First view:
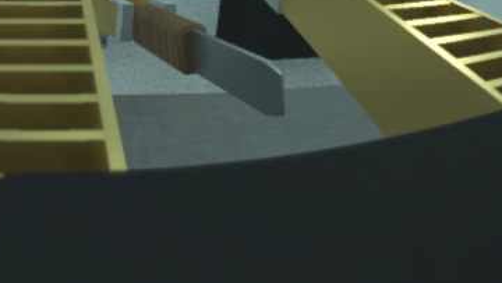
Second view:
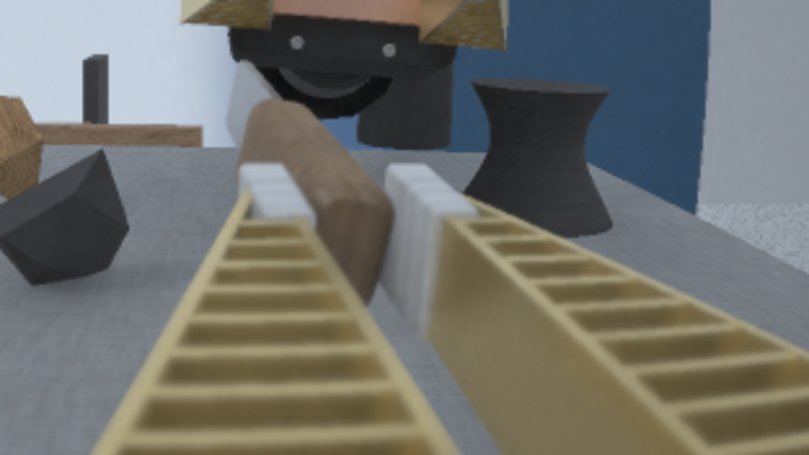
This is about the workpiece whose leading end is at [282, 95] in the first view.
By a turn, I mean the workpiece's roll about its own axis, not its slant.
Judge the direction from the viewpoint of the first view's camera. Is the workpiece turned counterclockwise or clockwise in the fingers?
counterclockwise
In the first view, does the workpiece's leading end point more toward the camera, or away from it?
toward
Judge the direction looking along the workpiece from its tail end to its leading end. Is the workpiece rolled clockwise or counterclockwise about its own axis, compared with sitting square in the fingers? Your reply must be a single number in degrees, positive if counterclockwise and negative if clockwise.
-11
